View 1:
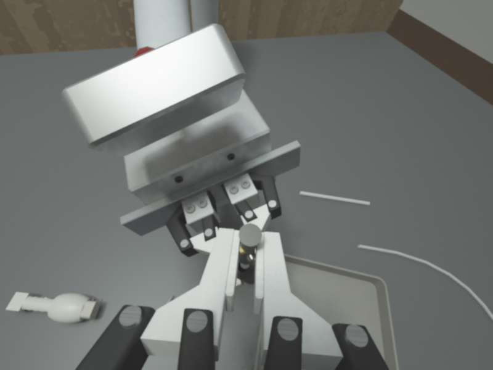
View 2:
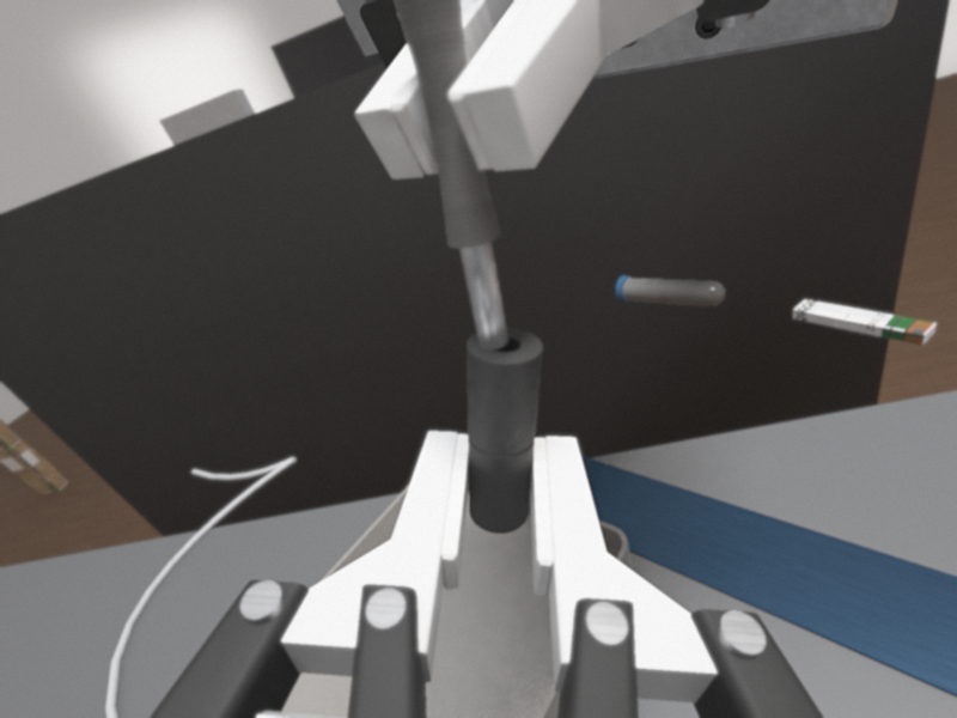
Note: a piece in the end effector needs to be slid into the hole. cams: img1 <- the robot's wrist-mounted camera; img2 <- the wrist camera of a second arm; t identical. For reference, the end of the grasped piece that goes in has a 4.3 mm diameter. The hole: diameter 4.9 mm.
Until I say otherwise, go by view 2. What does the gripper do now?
Tilt the piece's back end 11 deg right, pivoting on its tip. Shift the piece 2 mm right. Then push it straight in.
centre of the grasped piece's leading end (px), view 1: [245, 263]
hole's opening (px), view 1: [242, 266]
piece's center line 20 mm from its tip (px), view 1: [247, 252]
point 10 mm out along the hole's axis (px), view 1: [238, 263]
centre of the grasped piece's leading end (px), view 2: [494, 342]
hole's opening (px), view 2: [504, 344]
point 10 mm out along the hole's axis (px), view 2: [506, 279]
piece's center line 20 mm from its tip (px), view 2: [467, 202]
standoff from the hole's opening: 0 mm
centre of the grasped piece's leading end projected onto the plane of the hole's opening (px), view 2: [494, 345]
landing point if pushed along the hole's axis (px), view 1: [245, 264]
